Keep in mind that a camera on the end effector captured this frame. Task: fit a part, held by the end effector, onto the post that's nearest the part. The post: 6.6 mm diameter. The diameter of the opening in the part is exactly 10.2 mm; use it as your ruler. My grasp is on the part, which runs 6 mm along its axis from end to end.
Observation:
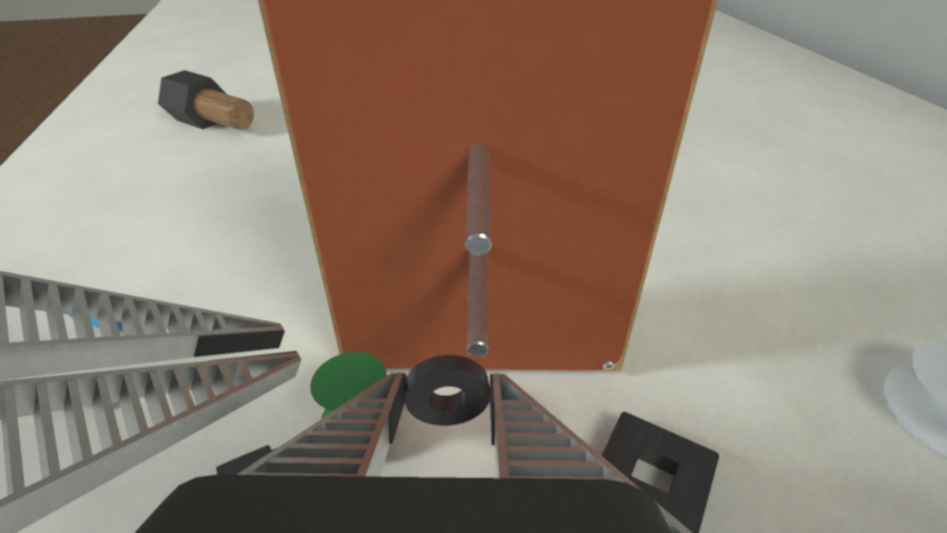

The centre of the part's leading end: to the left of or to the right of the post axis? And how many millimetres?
Left, 9 mm
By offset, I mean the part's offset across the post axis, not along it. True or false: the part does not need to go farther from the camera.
True
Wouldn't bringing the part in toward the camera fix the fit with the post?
Yes
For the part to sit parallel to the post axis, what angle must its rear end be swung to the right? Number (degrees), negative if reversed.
-5
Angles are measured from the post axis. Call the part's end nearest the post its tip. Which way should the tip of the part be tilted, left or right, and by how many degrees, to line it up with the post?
Right, 5 degrees
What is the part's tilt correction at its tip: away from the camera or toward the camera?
The tip needs 2° toward the camera.
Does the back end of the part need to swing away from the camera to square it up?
Yes
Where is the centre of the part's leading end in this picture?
[446, 383]
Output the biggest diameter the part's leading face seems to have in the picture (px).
83 px
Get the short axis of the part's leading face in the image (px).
56 px
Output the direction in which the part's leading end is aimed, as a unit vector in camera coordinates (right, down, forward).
[-0.08, -0.60, 0.80]
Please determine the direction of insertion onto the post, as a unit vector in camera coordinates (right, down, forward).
[0.01, -0.62, 0.78]
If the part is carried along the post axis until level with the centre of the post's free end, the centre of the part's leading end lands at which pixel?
[448, 354]
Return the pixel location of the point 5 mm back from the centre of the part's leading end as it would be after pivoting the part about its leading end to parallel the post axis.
[445, 397]
